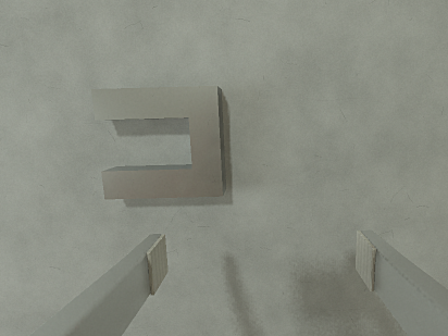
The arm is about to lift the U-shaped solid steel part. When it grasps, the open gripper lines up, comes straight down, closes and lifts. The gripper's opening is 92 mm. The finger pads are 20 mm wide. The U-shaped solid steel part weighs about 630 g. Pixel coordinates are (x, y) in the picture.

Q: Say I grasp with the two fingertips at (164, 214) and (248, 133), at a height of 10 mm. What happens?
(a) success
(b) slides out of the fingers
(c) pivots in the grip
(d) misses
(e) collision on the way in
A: b
